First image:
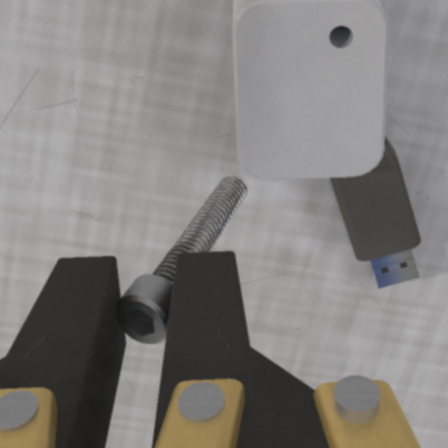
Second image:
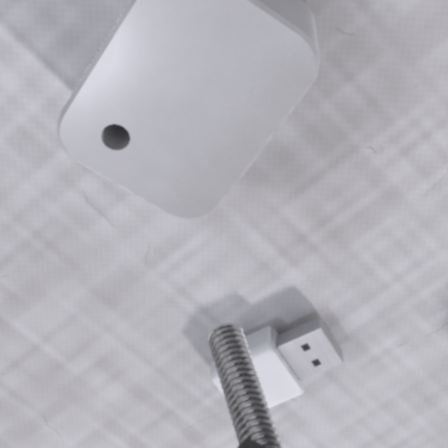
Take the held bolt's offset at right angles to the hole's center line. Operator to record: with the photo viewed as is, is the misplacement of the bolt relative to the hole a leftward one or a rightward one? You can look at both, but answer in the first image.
Leftward
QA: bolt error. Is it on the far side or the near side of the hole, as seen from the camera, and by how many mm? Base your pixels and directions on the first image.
Far side, 4.7 mm
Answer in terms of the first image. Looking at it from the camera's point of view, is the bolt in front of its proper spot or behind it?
behind
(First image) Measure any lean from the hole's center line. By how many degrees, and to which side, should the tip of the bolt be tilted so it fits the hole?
20° to the left
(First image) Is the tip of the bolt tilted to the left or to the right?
The tip is tilted to the right.
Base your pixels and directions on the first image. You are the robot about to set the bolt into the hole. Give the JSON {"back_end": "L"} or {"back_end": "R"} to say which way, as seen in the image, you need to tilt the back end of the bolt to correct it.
{"back_end": "R"}
